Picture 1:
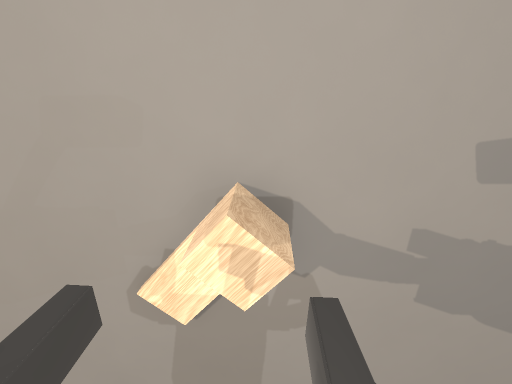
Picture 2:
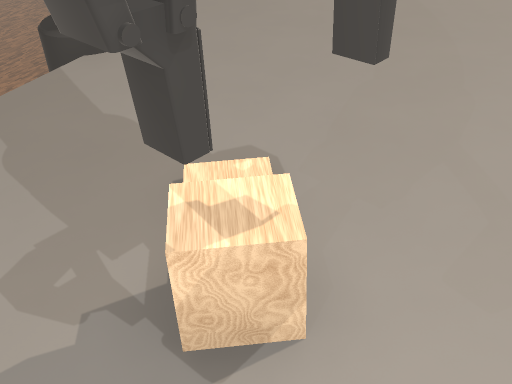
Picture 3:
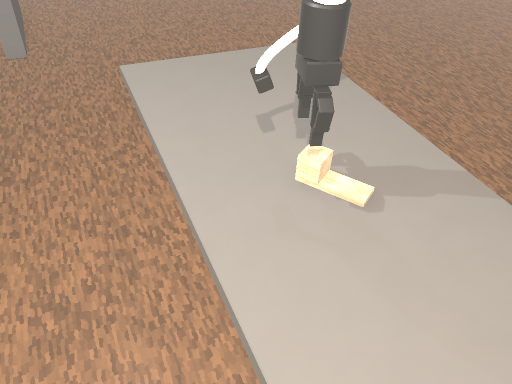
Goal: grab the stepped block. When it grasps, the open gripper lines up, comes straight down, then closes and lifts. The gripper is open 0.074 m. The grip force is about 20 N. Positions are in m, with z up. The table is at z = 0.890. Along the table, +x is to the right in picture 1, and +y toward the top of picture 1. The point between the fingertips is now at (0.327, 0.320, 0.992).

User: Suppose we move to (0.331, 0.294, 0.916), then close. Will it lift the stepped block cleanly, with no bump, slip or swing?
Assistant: Yes.

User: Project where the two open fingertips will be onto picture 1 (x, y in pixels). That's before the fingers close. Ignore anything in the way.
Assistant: (182, 247) and (294, 252)

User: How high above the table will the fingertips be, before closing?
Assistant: 0.026 m

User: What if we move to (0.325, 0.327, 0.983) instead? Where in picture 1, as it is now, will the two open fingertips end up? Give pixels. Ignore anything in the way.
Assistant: (102, 271) and (298, 281)
